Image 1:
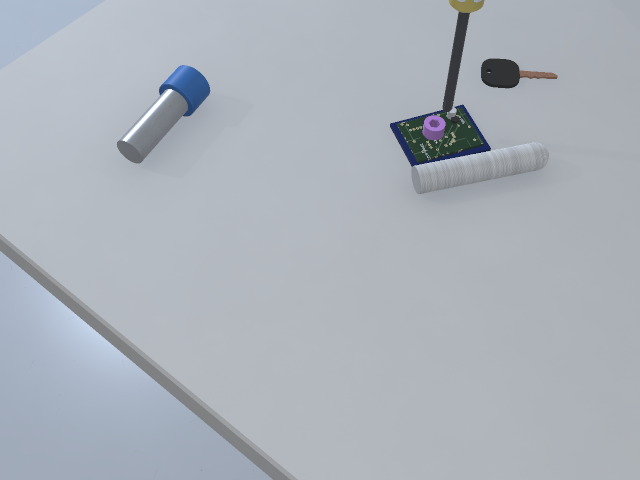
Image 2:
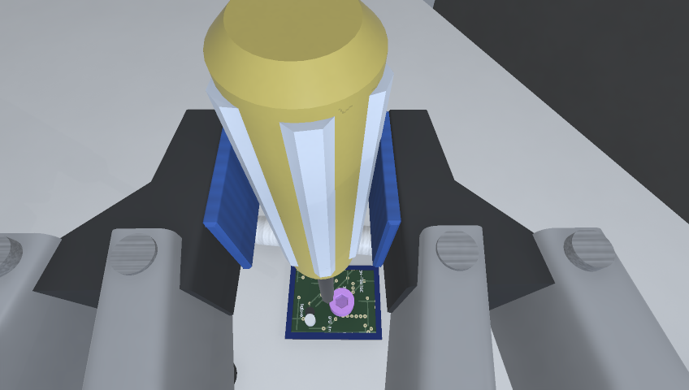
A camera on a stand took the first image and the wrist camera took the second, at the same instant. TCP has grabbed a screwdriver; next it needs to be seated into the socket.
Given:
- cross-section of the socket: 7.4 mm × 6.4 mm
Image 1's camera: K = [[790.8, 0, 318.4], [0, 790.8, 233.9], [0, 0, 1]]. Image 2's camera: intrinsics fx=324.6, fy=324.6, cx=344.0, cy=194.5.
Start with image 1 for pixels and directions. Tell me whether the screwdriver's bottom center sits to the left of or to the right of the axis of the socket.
Right
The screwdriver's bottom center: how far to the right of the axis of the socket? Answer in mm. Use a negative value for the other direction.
6
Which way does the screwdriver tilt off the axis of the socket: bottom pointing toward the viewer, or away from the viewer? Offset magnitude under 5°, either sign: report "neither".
neither
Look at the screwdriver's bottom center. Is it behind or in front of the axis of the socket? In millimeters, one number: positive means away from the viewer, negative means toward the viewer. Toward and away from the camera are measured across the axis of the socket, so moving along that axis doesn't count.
4
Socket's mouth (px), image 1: (434,123)
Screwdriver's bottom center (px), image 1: (447,109)
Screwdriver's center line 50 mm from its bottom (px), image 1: (457,49)
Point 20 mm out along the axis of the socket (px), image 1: (438,101)
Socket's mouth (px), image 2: (341,300)
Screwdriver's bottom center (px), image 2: (327,297)
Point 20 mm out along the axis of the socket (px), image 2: (342,293)
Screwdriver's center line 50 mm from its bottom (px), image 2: (325,274)
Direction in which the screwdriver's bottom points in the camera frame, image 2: [-0.02, 0.46, 0.89]
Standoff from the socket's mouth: 11 mm
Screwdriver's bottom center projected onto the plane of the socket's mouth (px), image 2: (328,301)
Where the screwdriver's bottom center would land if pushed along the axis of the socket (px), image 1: (444,120)
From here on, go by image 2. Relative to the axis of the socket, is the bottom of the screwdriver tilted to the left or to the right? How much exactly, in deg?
0°
